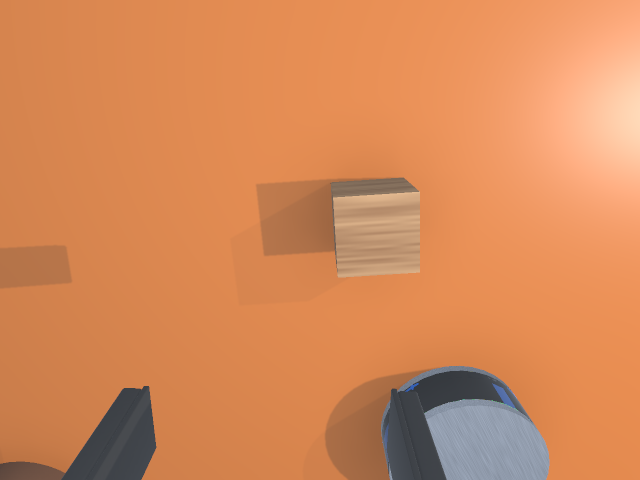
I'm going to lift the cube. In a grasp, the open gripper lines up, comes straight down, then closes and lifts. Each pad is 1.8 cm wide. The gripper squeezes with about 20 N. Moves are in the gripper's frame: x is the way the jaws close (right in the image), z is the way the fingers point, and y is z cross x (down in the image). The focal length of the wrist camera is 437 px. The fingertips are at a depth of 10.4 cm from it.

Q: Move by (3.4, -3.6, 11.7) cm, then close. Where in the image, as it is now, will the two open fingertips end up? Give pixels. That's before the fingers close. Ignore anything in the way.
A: (308, 183) and (427, 185)

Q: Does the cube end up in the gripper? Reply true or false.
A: true

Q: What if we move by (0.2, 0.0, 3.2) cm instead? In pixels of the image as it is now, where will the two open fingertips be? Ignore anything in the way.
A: (198, 346) and (380, 348)

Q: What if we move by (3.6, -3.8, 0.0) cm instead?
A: (306, 271) and (568, 275)
